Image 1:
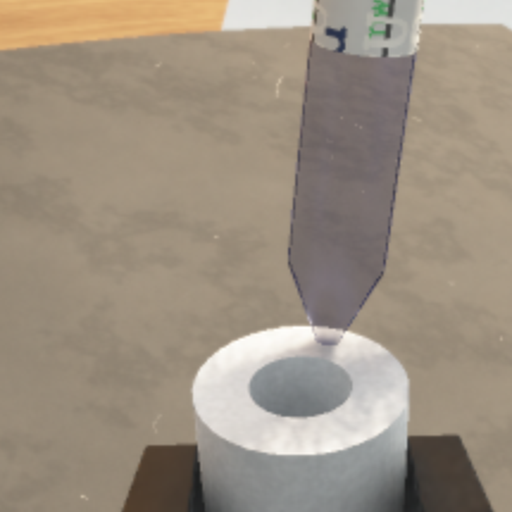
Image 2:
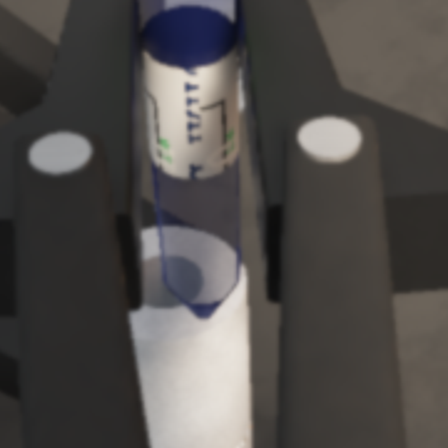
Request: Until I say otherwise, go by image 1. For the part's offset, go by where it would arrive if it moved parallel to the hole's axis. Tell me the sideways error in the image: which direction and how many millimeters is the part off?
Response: Right, 2.8 mm

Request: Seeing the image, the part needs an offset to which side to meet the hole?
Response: The left

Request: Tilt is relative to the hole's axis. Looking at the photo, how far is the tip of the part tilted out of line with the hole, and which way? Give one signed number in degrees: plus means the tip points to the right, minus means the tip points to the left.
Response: -6°

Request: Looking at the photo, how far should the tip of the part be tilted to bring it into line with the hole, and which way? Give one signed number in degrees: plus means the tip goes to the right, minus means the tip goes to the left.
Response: 6°

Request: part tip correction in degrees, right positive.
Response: 6

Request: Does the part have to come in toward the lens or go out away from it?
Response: in

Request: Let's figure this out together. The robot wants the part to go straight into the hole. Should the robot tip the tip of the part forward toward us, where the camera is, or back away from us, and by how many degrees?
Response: Back away from us, 4 degrees.
